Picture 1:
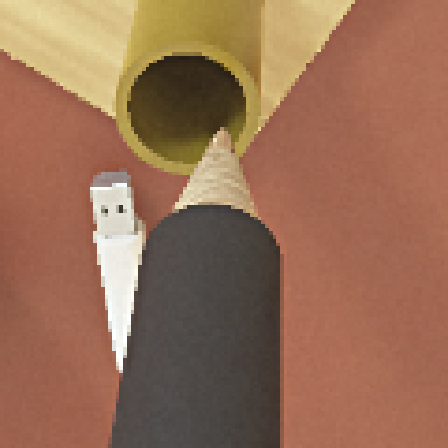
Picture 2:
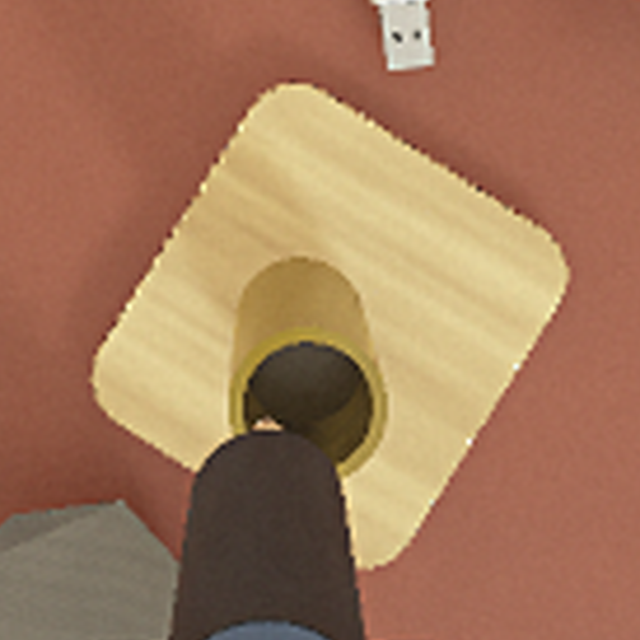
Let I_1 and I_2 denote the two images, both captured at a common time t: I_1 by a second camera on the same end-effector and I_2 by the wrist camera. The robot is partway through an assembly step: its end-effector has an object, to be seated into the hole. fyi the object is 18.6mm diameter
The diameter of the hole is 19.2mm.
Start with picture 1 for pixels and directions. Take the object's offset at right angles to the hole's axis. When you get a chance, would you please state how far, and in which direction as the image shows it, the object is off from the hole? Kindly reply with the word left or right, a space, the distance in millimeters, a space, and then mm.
right 5.9 mm
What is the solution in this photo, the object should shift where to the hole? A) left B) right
A
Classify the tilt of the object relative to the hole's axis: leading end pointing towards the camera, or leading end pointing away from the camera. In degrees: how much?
0°
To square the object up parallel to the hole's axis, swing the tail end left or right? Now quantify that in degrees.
0°
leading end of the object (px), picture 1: (222, 134)
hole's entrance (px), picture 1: (187, 109)
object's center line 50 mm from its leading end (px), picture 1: (208, 306)
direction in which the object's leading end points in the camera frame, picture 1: [0.02, -0.53, 0.85]
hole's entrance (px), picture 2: (307, 407)
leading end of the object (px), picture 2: (267, 424)
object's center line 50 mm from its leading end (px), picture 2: (267, 533)
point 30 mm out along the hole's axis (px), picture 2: (313, 461)
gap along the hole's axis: 9.4 mm
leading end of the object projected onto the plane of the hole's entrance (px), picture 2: (267, 409)
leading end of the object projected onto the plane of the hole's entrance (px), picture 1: (224, 109)
